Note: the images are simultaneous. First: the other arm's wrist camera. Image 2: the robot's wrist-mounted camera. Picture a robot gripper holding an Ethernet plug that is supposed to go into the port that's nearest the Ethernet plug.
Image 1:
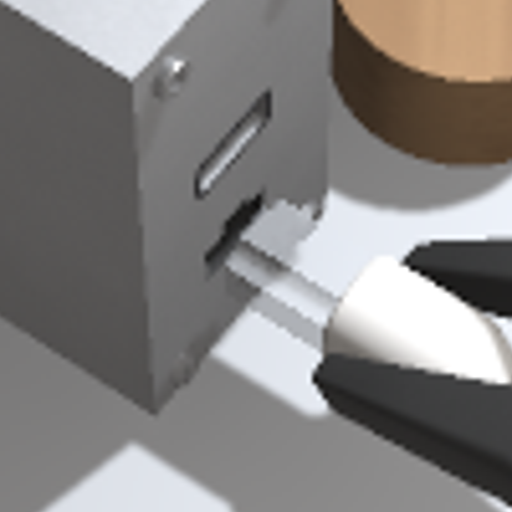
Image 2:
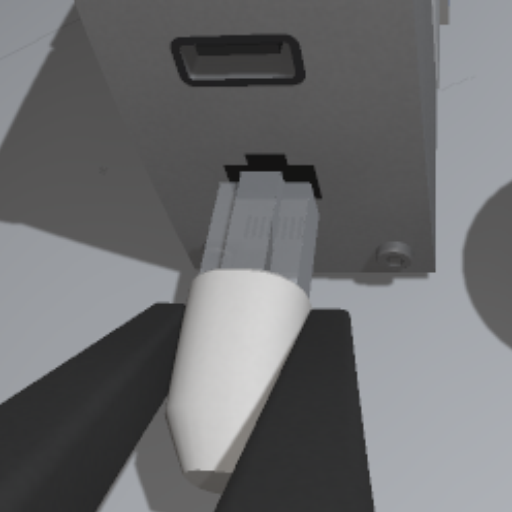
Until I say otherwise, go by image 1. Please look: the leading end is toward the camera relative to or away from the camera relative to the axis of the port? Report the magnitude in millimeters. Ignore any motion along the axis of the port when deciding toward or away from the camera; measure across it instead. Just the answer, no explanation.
0.0 mm
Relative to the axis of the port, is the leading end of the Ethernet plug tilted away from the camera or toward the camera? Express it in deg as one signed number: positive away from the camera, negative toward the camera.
0
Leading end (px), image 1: (251, 244)
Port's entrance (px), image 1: (235, 234)
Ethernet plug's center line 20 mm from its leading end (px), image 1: (386, 327)
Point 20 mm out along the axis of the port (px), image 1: (369, 317)
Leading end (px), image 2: (270, 197)
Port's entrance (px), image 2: (273, 182)
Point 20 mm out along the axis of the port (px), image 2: (249, 318)
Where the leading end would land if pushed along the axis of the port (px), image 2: (273, 182)
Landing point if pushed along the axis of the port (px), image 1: (235, 234)
